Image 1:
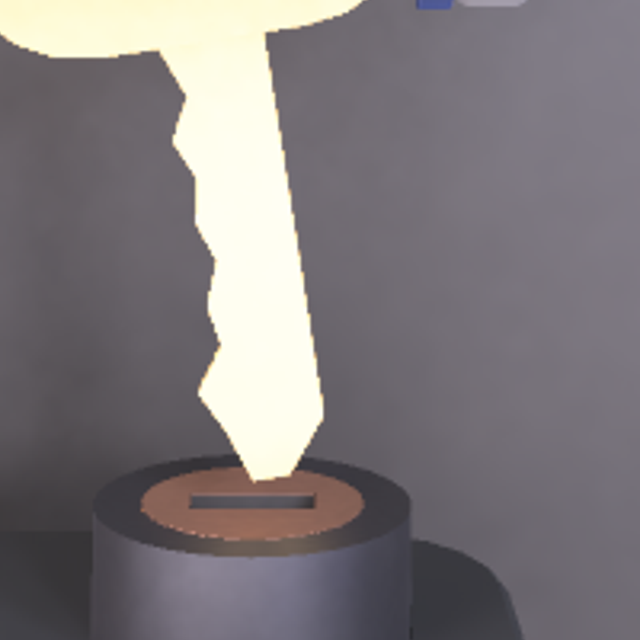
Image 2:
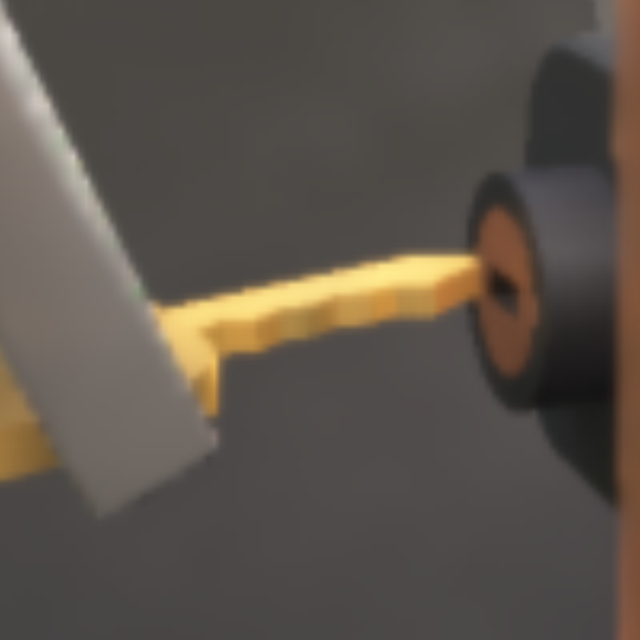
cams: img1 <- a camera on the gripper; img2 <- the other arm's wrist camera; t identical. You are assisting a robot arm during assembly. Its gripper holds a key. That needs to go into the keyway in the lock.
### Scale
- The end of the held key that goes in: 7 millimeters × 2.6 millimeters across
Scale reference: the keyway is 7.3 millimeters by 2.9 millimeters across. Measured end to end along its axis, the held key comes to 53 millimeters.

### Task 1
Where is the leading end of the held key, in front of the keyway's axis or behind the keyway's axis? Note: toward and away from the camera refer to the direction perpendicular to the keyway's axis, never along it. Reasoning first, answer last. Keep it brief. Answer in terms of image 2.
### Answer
Image 2: tip at [474, 274], keyway at [504, 291]
Image 1: tip at [271, 472], keyway at [252, 501]
Let g be the gap along the axis, d the offset away from image 2's camera, and s the offset downward in image 2
s ≈ -1.5 mm
In image 2 it looks 2.2 mm out along the axis: 0.94 g + 0.33 d = 2.2
In image 1 it looks 1.1 mm across the axis (right is positive): 0.95 d - 0.3 s = 1.1
Solving: g = 2.1 mm, d = 0.7 mm
=> behind

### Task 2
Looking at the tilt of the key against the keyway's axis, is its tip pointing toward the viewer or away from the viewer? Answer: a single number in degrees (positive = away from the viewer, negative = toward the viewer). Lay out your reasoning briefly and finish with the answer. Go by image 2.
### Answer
If it were straight, the key would be seen about 71° from end-on
It's seen about 63° from end-on
Its back end leans 71 - 63 = 8° toward the viewer, so its tip points away from the viewer
=> 8

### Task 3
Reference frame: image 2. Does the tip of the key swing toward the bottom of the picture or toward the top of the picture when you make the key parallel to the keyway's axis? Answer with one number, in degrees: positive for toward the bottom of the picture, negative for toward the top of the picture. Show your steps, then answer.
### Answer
Tip at [474, 274]
20 mm back along its center line: [240, 326]
If it were straight, that would be at [224, 296]
The difference has a component of 30.8 px toward the bottom of the picture
At about 13.44 px/mm, that's 30.8 / 13.44 = 2.3 mm
Its back end leans asin(2.3 / 20) = 7° that way, so its tip points toward the top of the picture
=> 7
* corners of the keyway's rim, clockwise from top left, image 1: [191, 493], [314, 494], [315, 509], [189, 509]
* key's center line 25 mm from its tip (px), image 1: [205, 44]
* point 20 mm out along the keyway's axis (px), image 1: [256, 160]
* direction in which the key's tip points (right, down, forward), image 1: [0.16, 0.99, -0.05]
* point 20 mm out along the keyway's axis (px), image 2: [255, 314]
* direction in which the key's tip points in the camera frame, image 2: [0.87, -0.13, 0.47]
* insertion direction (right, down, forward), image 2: [0.94, -0.04, 0.33]
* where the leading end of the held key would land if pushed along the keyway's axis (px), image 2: [499, 272]
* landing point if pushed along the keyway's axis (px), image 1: [271, 508]

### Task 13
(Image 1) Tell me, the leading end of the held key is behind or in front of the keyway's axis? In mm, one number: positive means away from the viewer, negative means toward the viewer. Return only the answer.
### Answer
-1.3

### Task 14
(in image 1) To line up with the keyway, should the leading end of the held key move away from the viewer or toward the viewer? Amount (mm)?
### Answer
away, 1.3 mm
